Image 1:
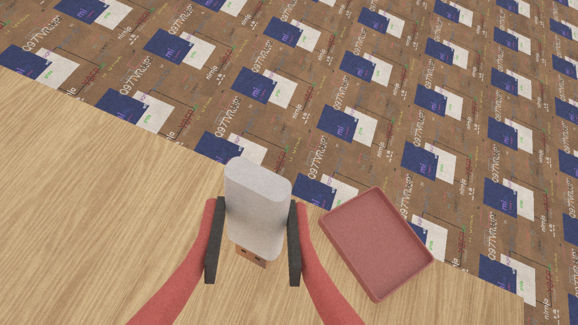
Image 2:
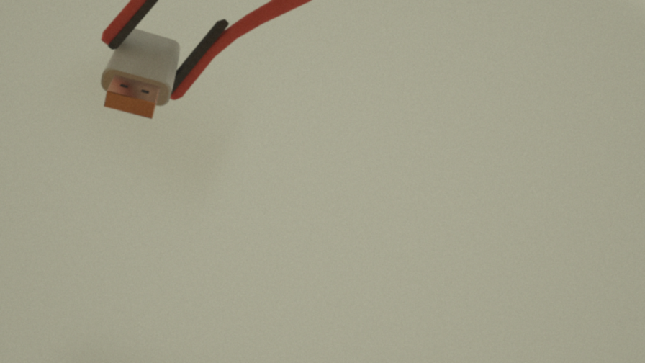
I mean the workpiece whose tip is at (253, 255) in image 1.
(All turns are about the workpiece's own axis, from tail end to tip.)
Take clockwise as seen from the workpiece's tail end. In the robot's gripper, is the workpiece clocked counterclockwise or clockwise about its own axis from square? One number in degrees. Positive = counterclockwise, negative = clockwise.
-28
